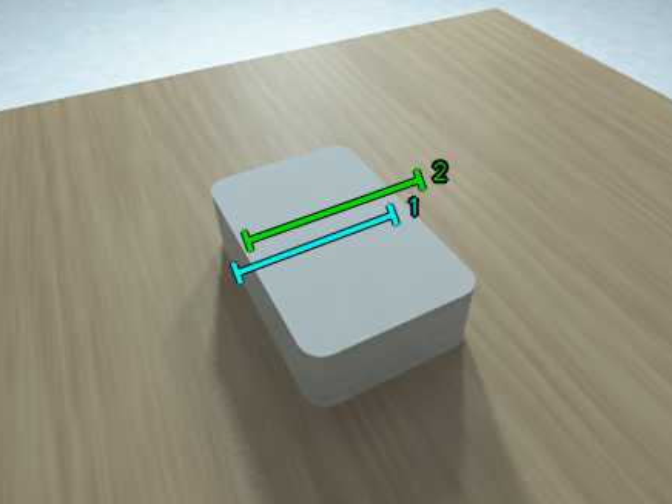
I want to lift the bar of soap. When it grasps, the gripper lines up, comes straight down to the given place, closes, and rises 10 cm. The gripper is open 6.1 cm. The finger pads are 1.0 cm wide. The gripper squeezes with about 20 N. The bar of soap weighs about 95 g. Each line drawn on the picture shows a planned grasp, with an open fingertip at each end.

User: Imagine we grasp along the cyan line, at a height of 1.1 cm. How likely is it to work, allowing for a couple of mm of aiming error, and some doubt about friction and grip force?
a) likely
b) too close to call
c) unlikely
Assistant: a
